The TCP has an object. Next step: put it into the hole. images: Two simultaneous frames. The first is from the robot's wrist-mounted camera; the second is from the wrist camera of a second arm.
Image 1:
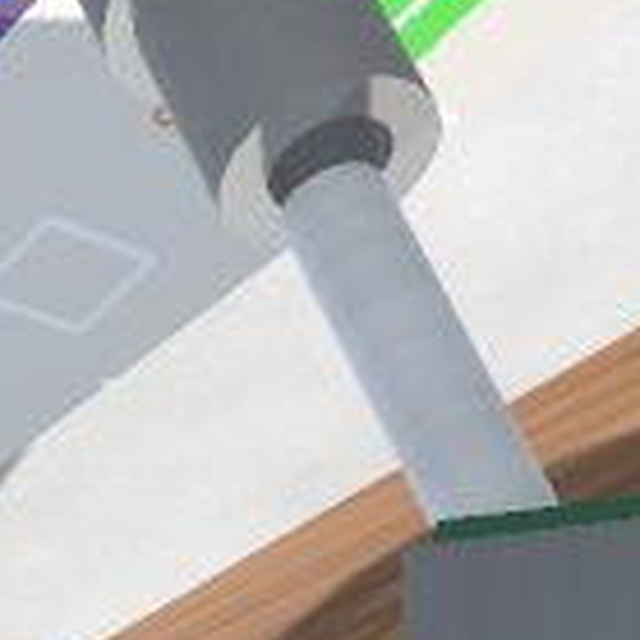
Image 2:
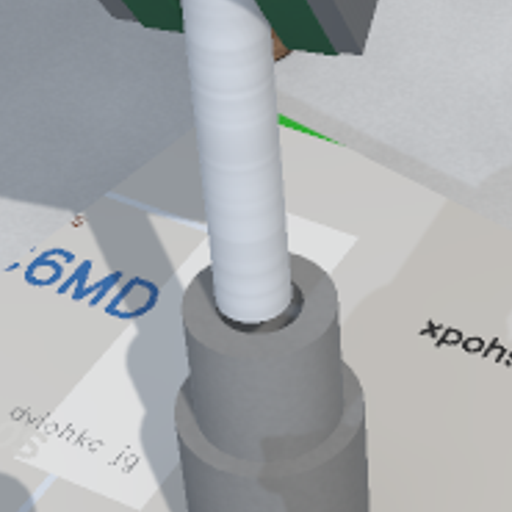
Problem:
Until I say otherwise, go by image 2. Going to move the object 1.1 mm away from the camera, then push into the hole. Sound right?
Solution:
Yes. It's already straight, so go ahead.
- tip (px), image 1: (332, 205)
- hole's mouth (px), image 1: (330, 165)
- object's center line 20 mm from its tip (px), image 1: (468, 464)
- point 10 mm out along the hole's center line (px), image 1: (396, 290)
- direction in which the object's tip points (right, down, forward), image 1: [-0.39, -0.83, 0.40]
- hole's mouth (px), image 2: (259, 302)
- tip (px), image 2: (253, 295)
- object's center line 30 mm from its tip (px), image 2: (227, 29)
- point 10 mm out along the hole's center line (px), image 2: (252, 222)
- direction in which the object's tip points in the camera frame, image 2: [0.02, 0.70, 0.71]
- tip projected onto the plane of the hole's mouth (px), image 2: (255, 311)
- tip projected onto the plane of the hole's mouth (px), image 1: (319, 179)
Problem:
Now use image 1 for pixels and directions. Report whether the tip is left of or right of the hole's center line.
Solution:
left
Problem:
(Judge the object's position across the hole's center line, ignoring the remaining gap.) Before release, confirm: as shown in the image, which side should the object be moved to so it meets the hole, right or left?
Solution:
Right
